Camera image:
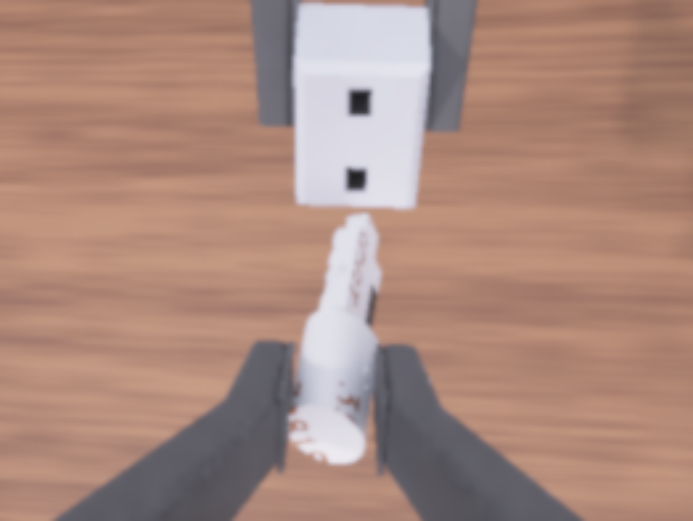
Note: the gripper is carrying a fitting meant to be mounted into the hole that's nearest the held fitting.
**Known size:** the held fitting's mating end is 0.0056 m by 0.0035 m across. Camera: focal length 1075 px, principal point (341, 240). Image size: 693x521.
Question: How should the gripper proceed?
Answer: Tilt the fitting's rear end 7.1 deg to the right, pivoting on its tip. Roll it 20.1 deg clockwise, as seen from its rear end. Move the fitting 0.14 cm to the left and 0.12 cm nearer to the camera. Then push it straight in.
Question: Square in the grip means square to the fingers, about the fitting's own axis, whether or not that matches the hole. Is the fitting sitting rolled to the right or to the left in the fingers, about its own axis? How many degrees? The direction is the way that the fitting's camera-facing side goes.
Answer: Can't tell exactly from this view: probably between 28.0 deg left and 0.0 deg. I'd look again from closer, or from another side.
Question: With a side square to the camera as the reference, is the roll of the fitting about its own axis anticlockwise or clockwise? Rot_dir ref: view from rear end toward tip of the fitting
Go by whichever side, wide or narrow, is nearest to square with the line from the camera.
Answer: Anticlockwise
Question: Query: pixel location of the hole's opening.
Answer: (356, 179)
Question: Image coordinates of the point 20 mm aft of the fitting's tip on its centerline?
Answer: (346, 318)
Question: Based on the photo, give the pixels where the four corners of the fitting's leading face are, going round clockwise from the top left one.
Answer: (348, 216), (368, 213), (378, 236), (358, 238)
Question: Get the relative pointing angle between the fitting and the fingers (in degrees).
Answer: 36.4
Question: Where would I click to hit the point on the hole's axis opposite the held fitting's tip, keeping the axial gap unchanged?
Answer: (355, 221)
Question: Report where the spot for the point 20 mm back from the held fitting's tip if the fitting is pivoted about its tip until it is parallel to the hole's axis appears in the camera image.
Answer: (362, 320)
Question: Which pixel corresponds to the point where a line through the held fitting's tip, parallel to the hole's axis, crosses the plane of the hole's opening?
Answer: (363, 184)
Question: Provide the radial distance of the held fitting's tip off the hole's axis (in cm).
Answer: 0.19
